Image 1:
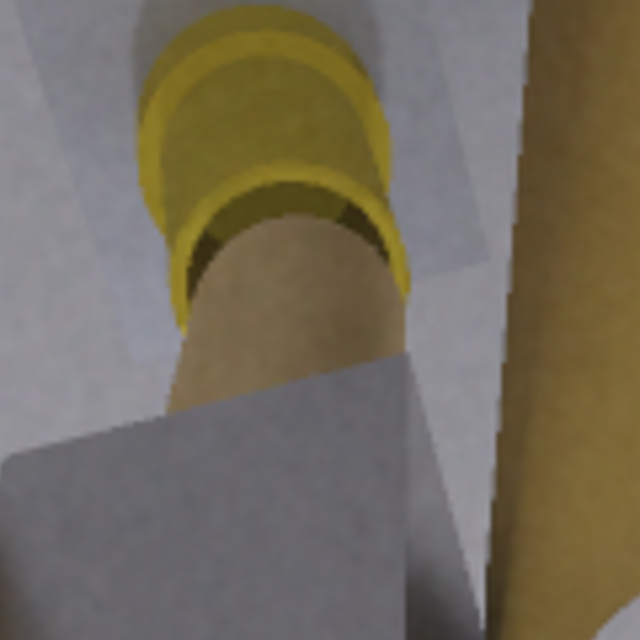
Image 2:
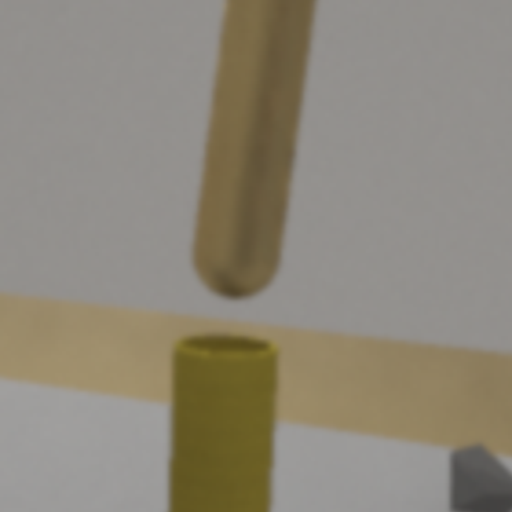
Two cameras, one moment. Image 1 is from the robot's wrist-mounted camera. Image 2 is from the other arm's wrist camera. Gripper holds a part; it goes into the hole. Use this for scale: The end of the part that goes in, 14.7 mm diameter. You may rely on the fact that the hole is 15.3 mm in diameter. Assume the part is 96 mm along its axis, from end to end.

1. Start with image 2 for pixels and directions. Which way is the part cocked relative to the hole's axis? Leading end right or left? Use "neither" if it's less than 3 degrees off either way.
Left

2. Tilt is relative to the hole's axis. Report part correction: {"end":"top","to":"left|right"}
{"end":"top","to":"left"}

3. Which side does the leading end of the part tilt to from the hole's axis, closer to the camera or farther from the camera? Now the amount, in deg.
Closer, 2 degrees

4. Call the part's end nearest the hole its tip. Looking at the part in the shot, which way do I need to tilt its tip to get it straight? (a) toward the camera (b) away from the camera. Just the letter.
b

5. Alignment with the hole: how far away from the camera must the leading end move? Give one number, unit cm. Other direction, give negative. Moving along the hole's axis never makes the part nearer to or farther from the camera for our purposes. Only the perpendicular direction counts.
0.17
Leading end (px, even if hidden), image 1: [302, 296]
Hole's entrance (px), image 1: [290, 285]
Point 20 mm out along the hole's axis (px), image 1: [308, 374]
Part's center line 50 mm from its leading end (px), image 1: [267, 571]
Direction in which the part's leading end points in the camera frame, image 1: [0.00, -0.50, 0.86]
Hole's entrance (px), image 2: [226, 343]
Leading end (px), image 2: [230, 298]
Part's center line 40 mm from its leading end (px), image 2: [263, 53]
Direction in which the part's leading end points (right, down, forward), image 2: [-0.13, 0.99, 0.10]
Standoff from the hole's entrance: 0.80 cm
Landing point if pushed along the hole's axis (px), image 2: [228, 346]
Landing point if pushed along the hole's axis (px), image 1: [295, 263]

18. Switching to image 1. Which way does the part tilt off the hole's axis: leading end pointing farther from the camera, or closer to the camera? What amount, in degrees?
Farther, 1 degree
